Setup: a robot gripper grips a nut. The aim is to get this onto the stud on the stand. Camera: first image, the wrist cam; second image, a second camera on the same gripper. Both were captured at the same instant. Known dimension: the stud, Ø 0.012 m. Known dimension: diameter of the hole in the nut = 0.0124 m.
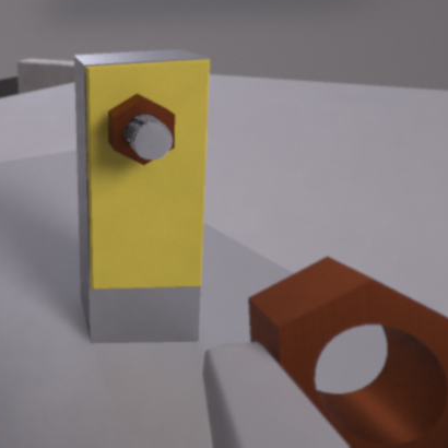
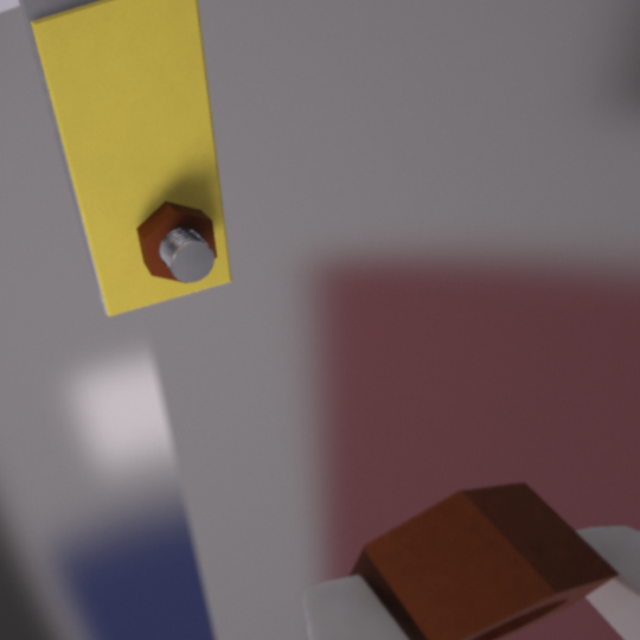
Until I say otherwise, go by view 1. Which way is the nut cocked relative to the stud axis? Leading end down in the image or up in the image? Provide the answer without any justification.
down
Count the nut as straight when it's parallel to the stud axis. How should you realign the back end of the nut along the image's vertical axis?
Tilt it down
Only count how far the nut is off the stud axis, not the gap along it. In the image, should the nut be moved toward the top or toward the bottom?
Top
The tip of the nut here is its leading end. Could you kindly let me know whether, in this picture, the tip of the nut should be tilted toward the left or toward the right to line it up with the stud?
The tip should be tilted toward the left.
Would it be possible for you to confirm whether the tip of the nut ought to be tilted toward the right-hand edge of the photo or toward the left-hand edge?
It ought to be tilted toward the left-hand edge.
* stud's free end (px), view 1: (153, 141)
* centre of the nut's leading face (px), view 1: (331, 343)
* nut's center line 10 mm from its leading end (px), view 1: (379, 383)
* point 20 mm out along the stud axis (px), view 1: (173, 163)
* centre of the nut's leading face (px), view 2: (428, 533)
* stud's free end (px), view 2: (193, 263)
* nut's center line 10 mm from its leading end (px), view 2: (504, 626)
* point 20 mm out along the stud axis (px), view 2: (220, 296)
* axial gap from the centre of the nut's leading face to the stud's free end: 85.8 mm
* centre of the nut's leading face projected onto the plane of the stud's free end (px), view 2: (193, 256)
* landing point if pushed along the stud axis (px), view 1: (151, 148)
